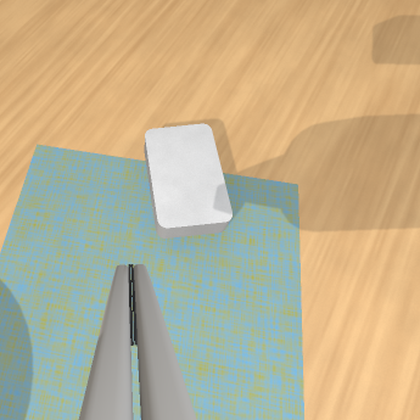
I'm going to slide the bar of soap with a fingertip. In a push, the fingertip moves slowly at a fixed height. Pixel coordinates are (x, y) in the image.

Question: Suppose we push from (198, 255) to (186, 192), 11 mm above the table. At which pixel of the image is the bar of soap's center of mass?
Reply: (184, 179)

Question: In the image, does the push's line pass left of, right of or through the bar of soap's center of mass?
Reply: Through it

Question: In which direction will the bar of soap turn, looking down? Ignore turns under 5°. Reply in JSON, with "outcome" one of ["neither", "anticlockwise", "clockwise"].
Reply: {"outcome": "neither"}
